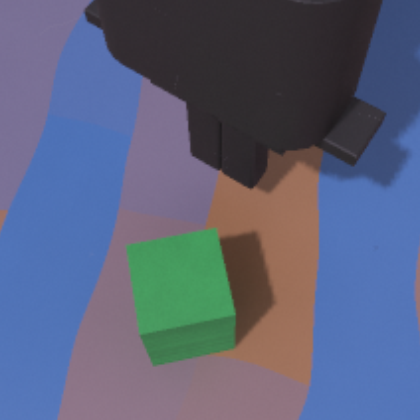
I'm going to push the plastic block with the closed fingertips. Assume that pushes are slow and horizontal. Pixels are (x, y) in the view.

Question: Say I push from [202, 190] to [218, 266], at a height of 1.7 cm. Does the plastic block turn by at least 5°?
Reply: Yes.
